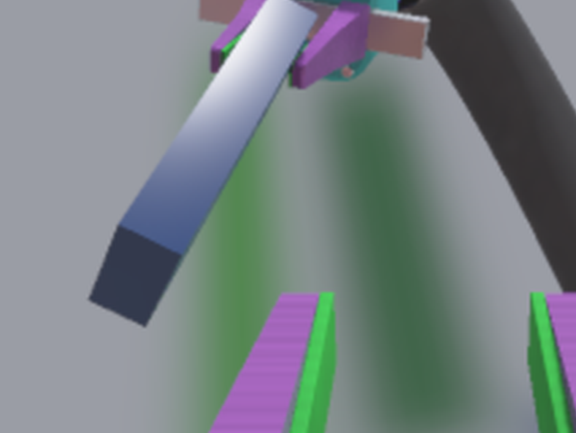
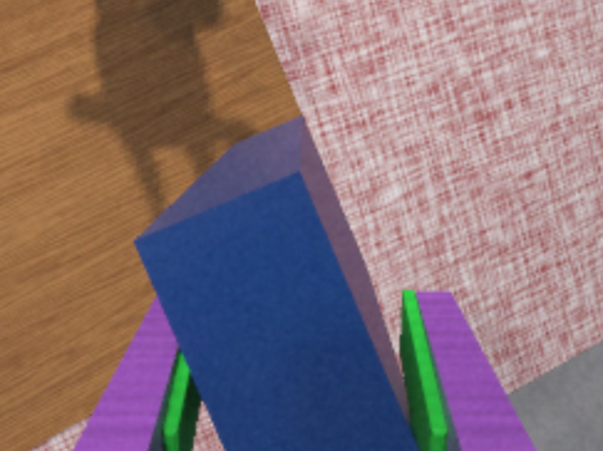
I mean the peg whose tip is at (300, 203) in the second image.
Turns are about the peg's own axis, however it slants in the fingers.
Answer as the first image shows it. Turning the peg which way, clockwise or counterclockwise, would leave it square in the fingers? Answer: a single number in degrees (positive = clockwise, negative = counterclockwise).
-23.0

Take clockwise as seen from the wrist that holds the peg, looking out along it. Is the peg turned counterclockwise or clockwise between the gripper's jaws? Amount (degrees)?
counterclockwise, 23.0°

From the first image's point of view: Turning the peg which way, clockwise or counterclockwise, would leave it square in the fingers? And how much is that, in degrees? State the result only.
counterclockwise, 23.0°

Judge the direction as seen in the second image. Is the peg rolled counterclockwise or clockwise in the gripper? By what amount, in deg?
counterclockwise, 23.0°

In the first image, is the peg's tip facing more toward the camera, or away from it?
toward
